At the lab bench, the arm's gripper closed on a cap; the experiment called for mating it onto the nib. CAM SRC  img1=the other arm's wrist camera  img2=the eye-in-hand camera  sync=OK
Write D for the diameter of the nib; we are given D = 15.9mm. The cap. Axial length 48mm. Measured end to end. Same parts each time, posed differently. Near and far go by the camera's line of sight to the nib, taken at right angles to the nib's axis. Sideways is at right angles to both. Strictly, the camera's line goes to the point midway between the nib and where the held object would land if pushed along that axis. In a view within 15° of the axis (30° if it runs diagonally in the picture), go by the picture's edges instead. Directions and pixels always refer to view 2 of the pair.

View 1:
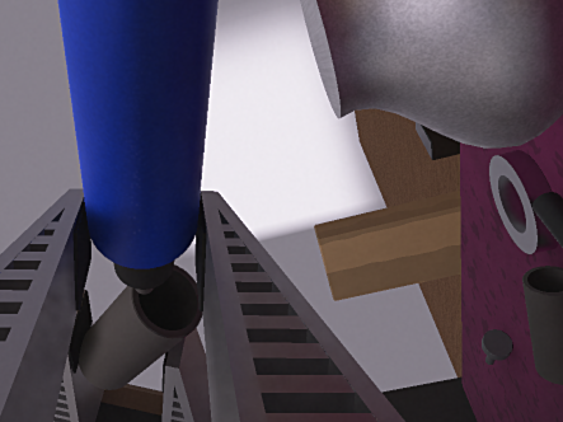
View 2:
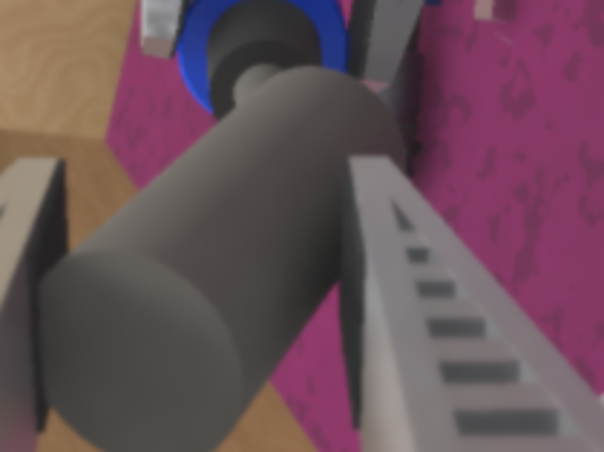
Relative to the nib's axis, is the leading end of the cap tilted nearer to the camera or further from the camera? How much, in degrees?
further, 2.3°
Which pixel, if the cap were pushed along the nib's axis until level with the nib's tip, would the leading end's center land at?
[319, 132]
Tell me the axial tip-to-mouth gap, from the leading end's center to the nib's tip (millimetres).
5 mm

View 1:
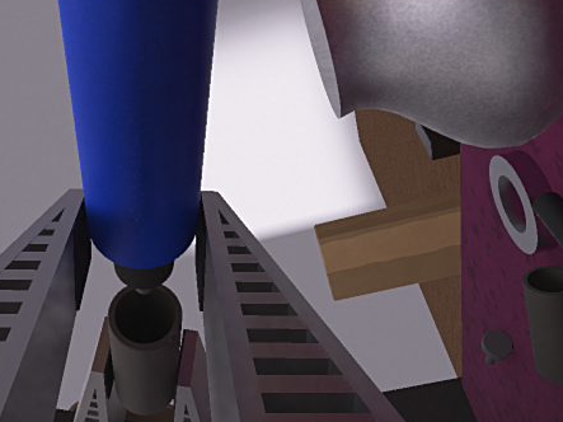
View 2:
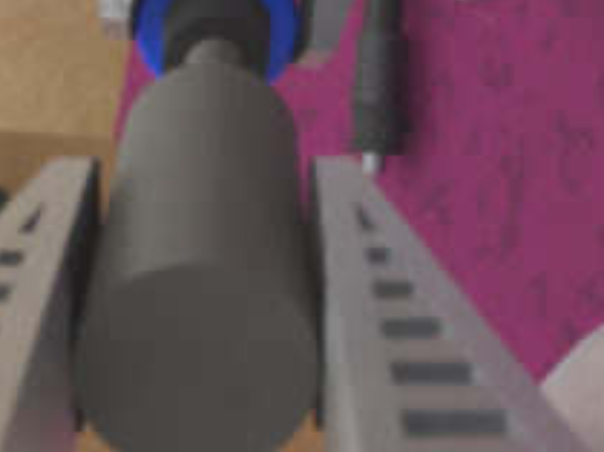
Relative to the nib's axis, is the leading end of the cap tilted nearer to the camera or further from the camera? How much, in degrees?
0.0°
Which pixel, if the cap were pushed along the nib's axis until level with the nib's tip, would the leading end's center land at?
[213, 96]
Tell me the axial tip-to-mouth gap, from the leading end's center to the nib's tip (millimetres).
15 mm

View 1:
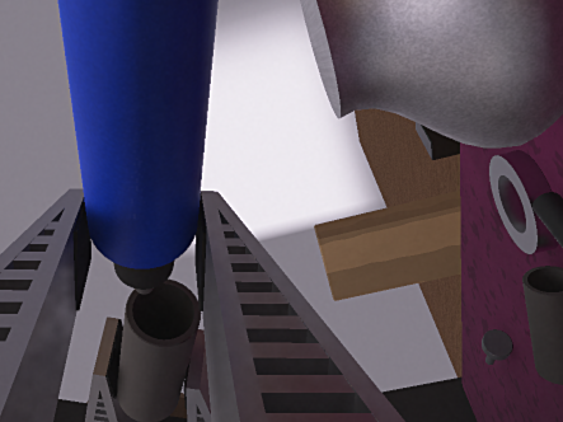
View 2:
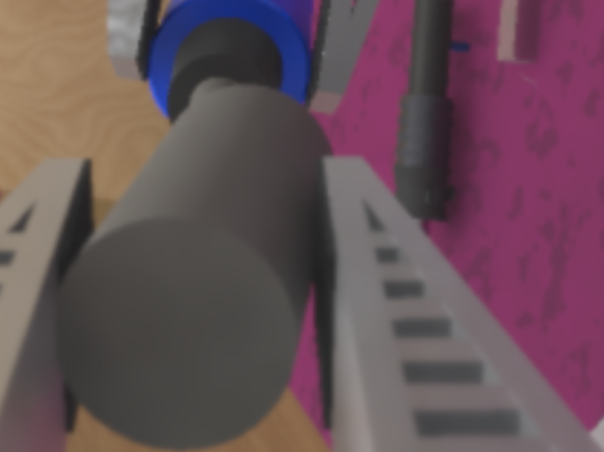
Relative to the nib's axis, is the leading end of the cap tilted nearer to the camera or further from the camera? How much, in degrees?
further, 3.5°
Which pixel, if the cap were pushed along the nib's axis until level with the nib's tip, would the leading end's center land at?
[253, 135]
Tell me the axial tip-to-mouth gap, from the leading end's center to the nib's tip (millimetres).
12 mm

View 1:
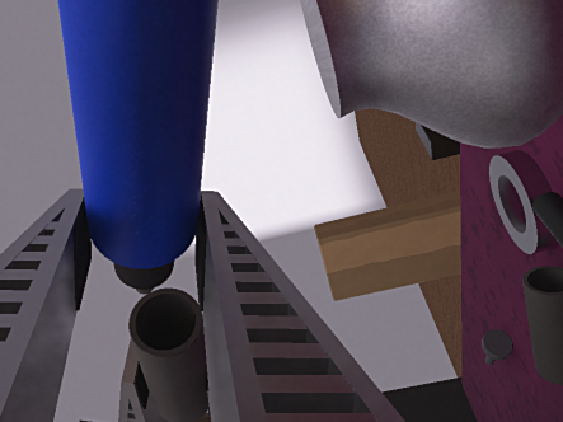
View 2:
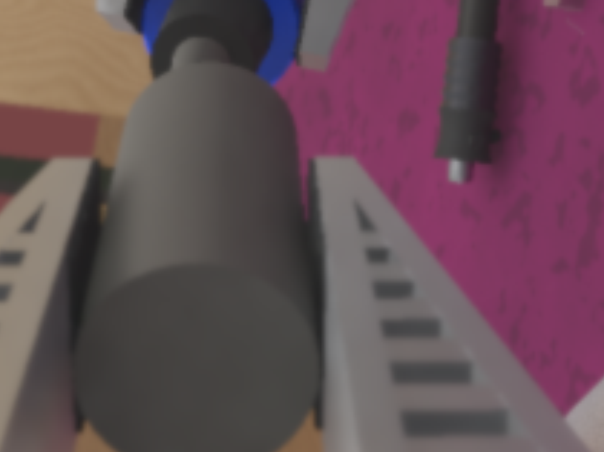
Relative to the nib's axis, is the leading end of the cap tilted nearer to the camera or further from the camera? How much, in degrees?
further, 3.2°
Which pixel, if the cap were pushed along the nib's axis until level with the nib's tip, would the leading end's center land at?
[231, 92]
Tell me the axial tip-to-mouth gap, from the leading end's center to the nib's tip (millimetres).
16 mm

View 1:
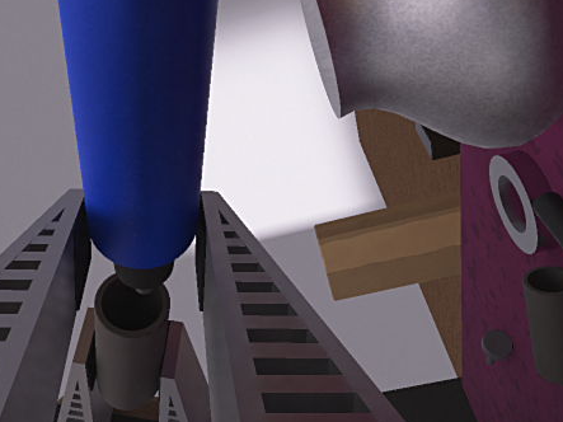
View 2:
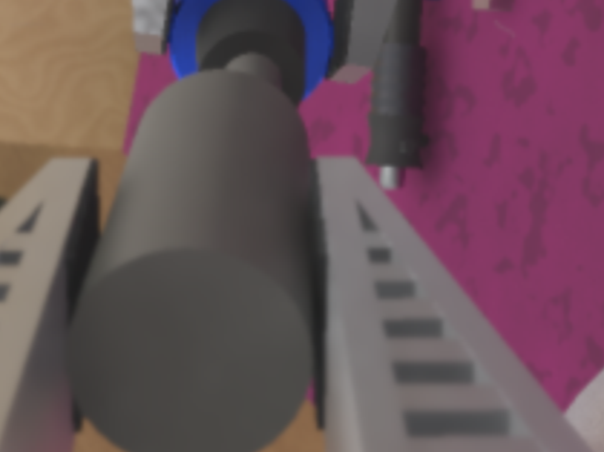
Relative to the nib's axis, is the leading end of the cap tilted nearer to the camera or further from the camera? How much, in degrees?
further, 2.1°
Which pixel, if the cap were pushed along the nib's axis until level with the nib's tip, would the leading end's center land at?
[224, 117]
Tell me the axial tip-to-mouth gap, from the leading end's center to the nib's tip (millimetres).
11 mm

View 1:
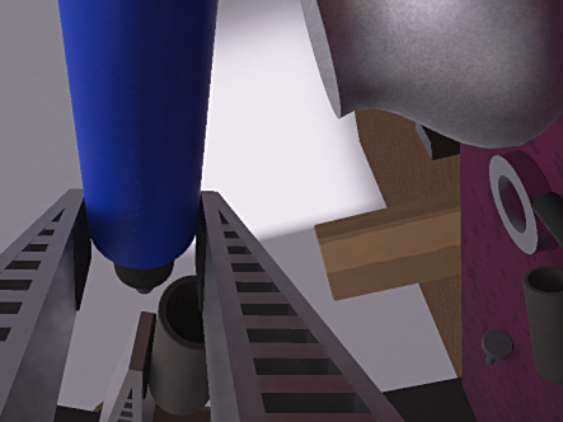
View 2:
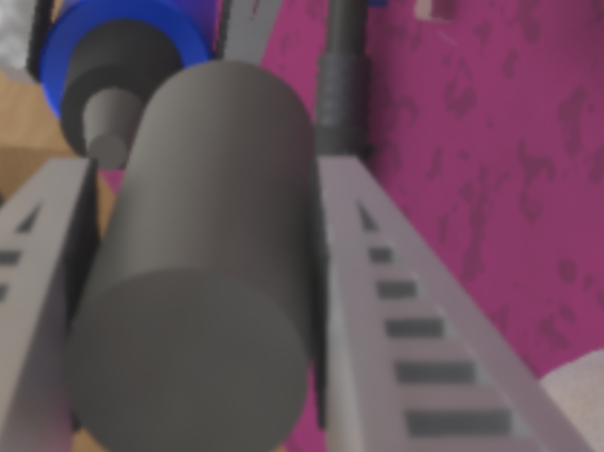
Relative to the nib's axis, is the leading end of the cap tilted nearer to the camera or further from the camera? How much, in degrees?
nearer, 1.3°
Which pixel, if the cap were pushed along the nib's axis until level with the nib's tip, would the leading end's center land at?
[228, 130]
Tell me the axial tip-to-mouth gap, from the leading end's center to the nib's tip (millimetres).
3 mm
